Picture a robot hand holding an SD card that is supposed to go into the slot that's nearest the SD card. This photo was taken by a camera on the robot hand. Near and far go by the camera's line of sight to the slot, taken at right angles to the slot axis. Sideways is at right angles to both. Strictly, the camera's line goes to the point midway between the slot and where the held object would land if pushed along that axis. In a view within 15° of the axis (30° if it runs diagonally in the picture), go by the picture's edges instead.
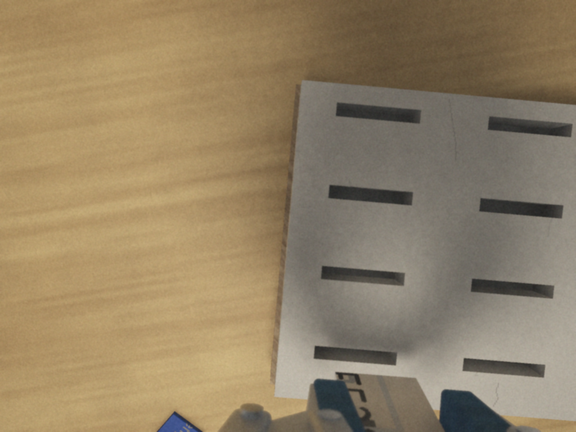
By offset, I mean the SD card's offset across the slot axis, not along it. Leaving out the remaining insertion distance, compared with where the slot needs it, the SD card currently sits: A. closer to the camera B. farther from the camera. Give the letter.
B
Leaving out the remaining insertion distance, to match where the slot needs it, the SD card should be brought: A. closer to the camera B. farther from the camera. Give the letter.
A
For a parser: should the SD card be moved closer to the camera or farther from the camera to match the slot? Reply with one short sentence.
It should be moved closer to the camera.
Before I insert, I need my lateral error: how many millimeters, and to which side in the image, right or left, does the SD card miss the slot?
2.5 mm, right
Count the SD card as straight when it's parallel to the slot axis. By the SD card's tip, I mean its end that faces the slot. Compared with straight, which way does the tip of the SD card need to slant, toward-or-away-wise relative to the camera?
Away from the camera
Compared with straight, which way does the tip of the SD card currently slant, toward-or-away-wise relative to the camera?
Toward the camera
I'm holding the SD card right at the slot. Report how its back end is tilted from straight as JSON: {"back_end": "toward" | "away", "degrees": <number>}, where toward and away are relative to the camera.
{"back_end": "away", "degrees": 7}
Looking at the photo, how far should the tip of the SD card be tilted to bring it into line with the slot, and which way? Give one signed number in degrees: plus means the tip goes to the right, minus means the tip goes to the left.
-3°
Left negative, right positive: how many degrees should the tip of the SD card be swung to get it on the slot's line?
-3°
